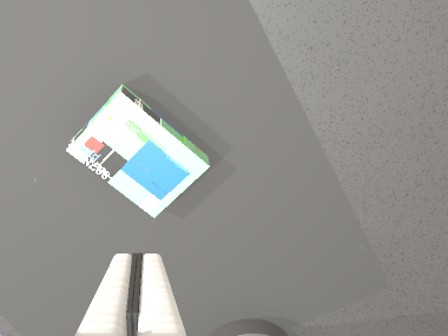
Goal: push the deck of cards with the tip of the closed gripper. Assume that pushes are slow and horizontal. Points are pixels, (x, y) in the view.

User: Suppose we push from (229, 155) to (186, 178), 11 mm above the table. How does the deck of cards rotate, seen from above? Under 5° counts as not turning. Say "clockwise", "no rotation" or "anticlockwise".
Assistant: clockwise
